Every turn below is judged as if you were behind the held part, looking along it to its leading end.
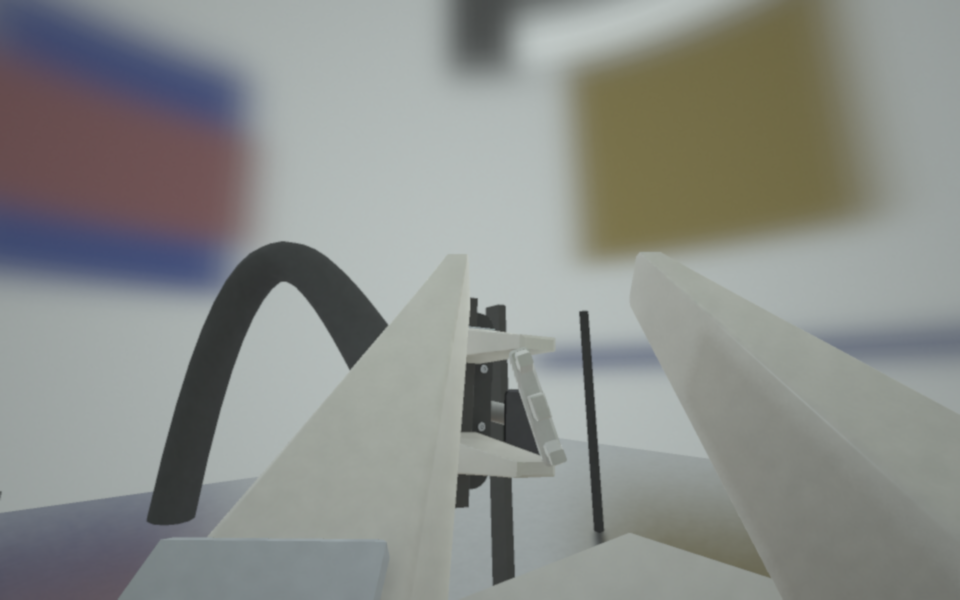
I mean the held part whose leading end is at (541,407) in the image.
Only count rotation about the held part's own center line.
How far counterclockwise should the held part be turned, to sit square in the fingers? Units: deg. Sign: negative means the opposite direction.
20
